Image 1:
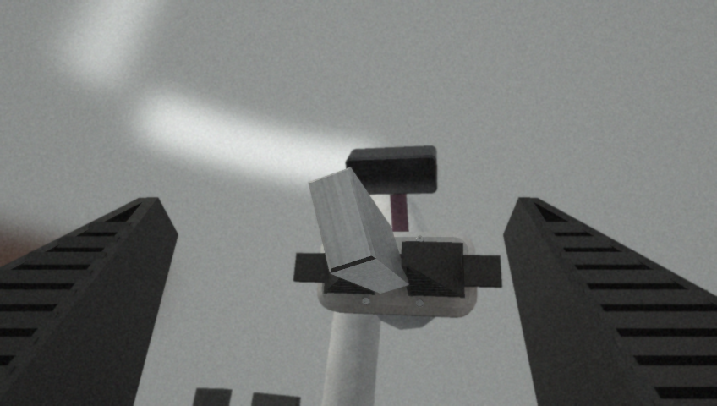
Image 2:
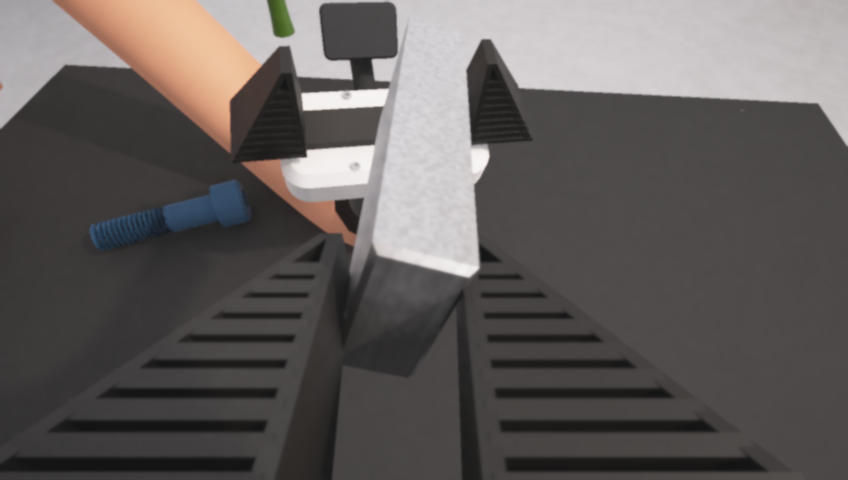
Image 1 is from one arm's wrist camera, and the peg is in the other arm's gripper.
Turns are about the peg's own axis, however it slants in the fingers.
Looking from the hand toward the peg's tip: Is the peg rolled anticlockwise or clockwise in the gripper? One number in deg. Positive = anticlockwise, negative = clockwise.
-18
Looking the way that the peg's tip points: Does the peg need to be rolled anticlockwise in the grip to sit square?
Yes
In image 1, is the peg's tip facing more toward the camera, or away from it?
Toward
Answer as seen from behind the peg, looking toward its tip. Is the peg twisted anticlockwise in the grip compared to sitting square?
No
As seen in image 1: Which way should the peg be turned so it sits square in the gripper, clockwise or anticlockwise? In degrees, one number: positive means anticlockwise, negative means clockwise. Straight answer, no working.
-18
